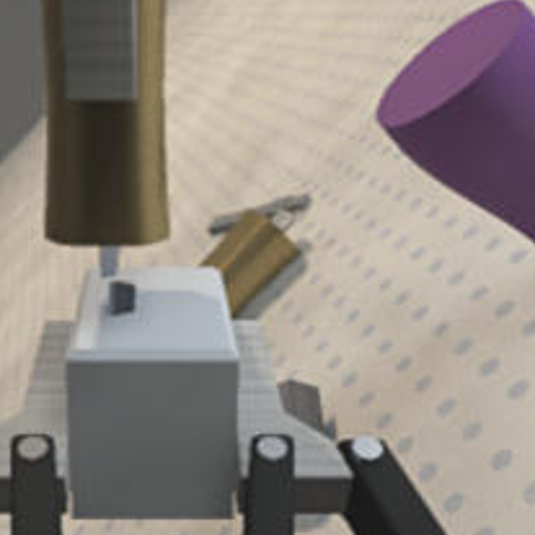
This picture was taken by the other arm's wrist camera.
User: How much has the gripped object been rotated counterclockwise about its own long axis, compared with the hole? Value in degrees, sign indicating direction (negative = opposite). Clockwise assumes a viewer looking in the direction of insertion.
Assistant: 0
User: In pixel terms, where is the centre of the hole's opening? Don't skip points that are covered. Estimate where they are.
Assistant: (121, 297)
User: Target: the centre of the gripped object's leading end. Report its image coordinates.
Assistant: (110, 264)
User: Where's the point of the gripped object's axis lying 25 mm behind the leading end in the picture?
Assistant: (108, 125)
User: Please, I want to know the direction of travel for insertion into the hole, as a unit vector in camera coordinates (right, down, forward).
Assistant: [0.00, 0.93, 0.36]
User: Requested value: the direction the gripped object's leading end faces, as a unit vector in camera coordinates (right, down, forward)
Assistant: [0.00, 0.93, 0.36]
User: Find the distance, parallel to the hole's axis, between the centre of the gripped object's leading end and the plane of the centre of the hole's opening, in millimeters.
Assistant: 6 mm
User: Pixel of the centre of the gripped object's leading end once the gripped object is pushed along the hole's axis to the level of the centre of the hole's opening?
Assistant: (111, 297)
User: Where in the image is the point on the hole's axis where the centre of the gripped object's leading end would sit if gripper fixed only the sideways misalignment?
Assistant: (120, 263)
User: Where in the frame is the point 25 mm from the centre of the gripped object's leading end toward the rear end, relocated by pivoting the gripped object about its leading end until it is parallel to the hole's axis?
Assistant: (108, 125)
